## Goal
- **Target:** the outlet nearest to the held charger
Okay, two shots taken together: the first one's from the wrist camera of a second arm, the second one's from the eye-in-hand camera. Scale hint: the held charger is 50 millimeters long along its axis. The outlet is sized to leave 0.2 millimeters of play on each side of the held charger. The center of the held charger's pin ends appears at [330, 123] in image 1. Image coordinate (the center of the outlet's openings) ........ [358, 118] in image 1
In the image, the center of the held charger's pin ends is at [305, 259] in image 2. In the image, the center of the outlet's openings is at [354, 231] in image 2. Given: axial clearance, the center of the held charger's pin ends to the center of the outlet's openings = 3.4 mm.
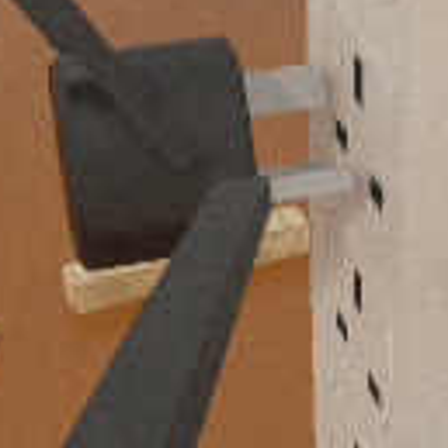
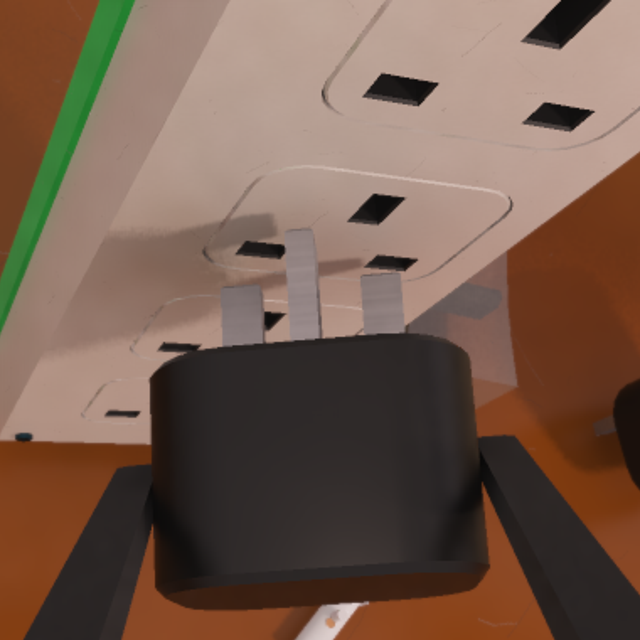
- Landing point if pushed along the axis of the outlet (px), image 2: [303, 238]
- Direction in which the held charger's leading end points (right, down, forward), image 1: [0.93, -0.15, 0.34]

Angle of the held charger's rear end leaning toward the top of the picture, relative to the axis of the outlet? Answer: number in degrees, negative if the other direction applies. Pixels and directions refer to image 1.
-0.2

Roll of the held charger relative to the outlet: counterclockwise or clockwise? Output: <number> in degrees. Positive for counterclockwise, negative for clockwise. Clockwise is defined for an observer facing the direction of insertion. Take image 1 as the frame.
27.4

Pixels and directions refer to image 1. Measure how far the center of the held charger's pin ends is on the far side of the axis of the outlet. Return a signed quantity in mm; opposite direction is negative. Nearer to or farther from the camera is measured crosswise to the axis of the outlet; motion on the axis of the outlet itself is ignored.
8

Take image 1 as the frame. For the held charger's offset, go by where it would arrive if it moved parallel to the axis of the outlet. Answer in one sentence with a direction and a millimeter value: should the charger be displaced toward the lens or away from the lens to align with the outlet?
It should be displaced 8 mm toward the lens.
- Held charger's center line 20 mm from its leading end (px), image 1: [225, 138]
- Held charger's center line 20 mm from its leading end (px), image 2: [313, 387]

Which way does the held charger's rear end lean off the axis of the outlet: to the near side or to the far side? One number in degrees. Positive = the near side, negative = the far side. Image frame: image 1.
-0.8

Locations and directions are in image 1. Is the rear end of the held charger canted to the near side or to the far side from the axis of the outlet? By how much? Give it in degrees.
Far side, 0.8 degrees
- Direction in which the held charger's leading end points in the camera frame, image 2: [-0.06, -0.97, 0.22]
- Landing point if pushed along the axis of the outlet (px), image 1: [348, 121]

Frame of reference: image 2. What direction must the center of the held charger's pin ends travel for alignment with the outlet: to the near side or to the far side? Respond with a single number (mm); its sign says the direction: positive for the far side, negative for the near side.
-1

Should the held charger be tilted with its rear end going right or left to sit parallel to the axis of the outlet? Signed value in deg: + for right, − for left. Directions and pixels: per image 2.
0.8
